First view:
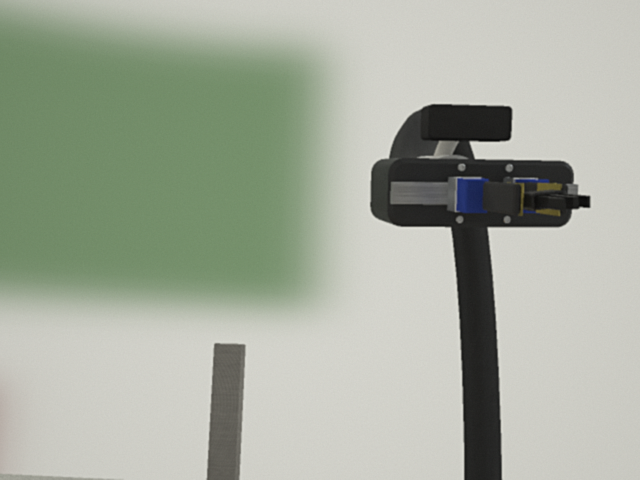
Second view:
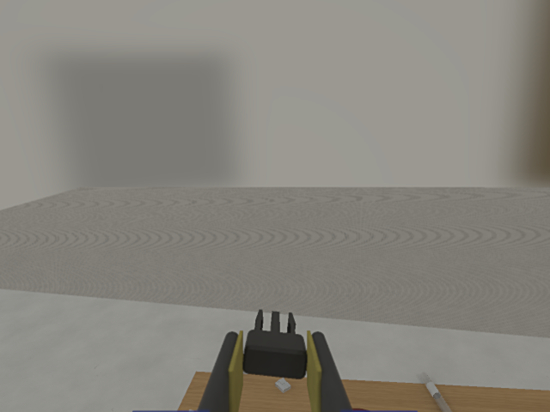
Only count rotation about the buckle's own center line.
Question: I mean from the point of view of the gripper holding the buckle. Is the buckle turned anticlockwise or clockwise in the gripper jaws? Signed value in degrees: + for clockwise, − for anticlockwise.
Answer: +6
